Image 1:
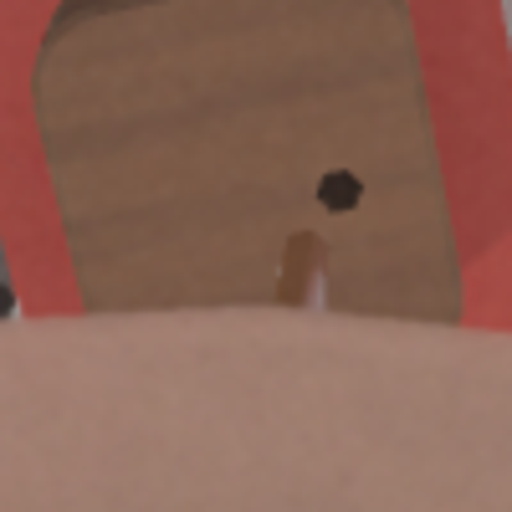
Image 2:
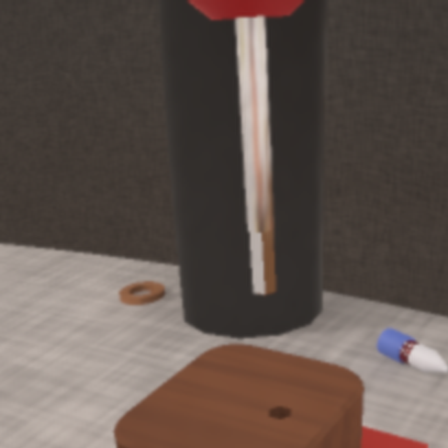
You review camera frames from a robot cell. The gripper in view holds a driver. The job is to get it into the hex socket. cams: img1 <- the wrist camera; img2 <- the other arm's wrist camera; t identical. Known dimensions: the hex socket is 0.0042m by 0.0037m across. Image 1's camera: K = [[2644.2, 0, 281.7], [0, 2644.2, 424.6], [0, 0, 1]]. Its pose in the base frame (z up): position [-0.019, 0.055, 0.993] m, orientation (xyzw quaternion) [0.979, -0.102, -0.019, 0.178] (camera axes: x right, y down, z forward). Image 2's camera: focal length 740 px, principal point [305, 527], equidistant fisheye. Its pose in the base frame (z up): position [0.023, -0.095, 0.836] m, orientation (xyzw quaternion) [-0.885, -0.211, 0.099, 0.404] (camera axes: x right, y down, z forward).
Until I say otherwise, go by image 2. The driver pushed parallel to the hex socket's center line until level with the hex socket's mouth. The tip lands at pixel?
[268, 404]
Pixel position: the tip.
[264, 291]
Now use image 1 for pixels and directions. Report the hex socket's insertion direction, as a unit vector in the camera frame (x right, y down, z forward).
[0.00, -0.35, 0.94]
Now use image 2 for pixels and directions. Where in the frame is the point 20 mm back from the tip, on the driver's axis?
[257, 162]
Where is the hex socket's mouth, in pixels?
[279, 412]
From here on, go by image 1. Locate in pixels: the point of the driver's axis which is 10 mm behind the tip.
[302, 289]
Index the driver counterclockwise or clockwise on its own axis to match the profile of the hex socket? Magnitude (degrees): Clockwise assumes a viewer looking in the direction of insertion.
Can't tell exactly from this view: somewhere between 4.0° clockwise and 24.0° counterclockwise. I'd look again from closer, or from another side.
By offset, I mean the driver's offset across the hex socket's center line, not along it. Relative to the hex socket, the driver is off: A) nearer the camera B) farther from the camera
A
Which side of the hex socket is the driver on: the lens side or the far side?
the lens side
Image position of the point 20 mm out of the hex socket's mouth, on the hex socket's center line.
[344, 259]
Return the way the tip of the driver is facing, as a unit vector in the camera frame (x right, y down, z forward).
[0.03, -0.35, 0.94]
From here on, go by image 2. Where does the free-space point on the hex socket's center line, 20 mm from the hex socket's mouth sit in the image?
[277, 299]
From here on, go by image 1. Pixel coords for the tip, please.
[305, 251]
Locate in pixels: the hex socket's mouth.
[339, 191]
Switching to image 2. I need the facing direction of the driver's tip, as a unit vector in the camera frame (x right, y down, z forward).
[0.03, 0.77, 0.64]
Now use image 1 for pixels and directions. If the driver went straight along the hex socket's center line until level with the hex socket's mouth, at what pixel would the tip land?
[303, 182]
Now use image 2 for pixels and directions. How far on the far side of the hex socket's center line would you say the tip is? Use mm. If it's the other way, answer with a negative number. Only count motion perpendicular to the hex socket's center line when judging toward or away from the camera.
2.7
